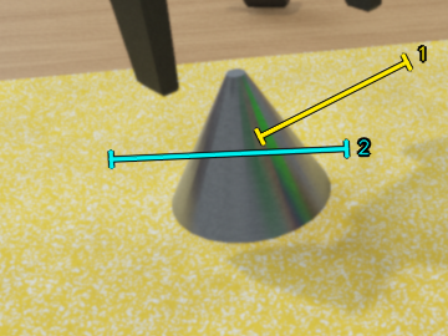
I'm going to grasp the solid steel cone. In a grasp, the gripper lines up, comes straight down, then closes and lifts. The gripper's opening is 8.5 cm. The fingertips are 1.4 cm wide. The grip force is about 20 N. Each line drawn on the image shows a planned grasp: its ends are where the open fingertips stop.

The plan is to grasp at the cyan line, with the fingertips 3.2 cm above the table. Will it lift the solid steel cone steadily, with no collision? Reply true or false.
false
